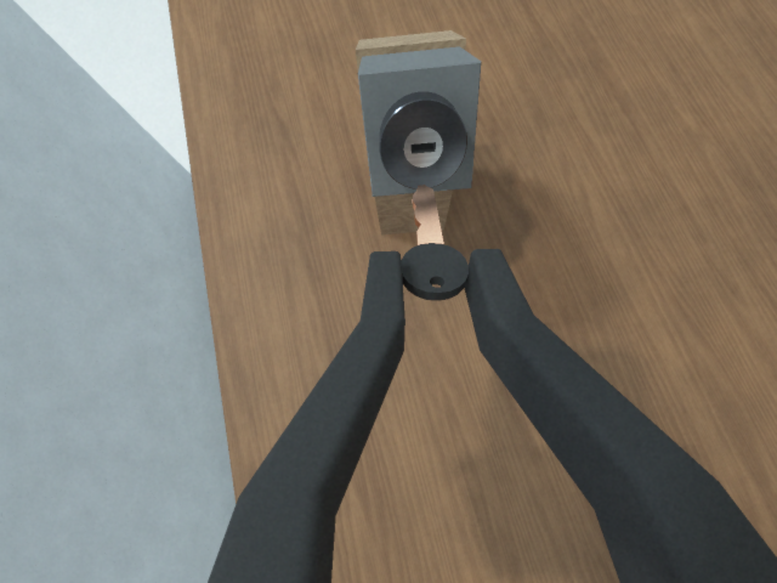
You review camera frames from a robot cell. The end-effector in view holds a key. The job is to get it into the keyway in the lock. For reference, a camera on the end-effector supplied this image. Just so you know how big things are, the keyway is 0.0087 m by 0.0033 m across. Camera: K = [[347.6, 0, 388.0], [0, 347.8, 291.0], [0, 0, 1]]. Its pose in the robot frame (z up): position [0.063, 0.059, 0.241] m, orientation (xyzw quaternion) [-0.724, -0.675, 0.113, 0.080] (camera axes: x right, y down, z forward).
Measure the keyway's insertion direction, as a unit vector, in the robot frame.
[-0.83, 0.00, -0.55]

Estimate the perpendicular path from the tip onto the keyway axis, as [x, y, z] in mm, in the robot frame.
[-6.1, 1.8, 9.2]

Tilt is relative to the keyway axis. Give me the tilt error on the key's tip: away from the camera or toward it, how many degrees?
Toward the camera, 10°

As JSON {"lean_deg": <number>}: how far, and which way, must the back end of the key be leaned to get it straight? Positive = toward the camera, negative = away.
{"lean_deg": 10}

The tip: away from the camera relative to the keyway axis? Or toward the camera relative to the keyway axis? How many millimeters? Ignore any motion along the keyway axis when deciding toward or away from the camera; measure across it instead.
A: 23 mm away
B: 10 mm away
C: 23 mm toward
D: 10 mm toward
B

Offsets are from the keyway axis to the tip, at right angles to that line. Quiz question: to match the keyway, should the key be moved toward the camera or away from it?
Toward it
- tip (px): x=421, y=187
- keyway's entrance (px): x=423, y=148
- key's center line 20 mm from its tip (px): x=426, y=224
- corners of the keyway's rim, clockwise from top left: x=410, y=144, x=435, y=142, x=435, y=151, x=411, y=153
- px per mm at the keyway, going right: 2.9
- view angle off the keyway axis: 19°
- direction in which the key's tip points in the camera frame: [-0.03, -0.78, 0.63]
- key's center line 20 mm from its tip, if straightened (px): x=427, y=215
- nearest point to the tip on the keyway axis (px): x=425, y=156
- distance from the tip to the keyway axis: 11 mm
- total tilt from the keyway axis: 10°
